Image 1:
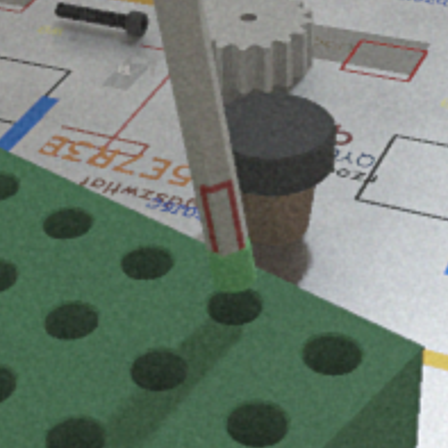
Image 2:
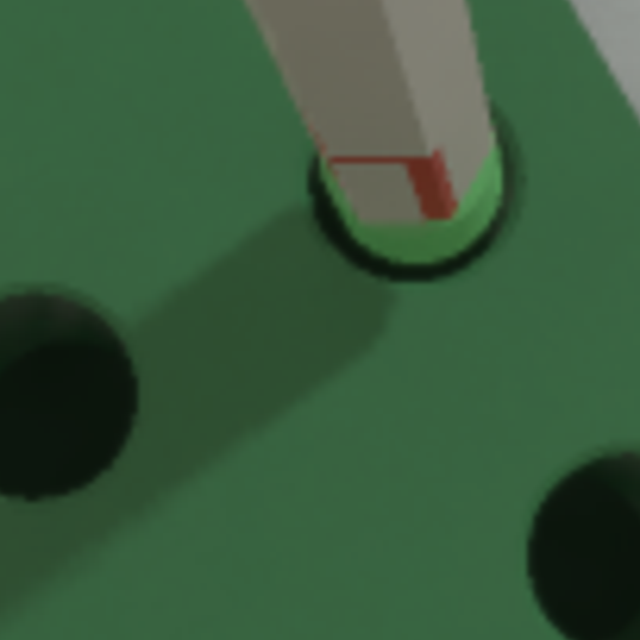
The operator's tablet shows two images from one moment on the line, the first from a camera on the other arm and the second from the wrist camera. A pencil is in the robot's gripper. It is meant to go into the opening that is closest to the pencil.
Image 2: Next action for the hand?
Swing the pencil's top 7° right and 3° down in the image, pivoting on its bottom. Move the pencil 1.2 mm up in the image. Then slide it straight in.
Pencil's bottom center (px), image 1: (235, 281)
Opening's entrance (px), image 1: (234, 305)
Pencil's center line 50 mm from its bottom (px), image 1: (196, 91)
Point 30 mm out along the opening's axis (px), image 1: (230, 198)
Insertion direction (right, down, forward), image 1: [0.10, 0.82, 0.57]
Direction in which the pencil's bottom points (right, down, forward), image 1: [0.22, 0.82, 0.53]
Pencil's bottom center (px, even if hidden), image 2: (418, 183)
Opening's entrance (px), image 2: (411, 179)
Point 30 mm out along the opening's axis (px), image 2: (441, 105)
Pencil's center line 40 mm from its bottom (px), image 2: (362, 22)
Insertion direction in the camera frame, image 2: [-0.02, 0.10, 0.99]
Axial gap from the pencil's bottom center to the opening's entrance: 7.7 mm
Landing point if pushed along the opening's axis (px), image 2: (411, 199)
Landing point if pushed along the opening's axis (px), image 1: (236, 308)
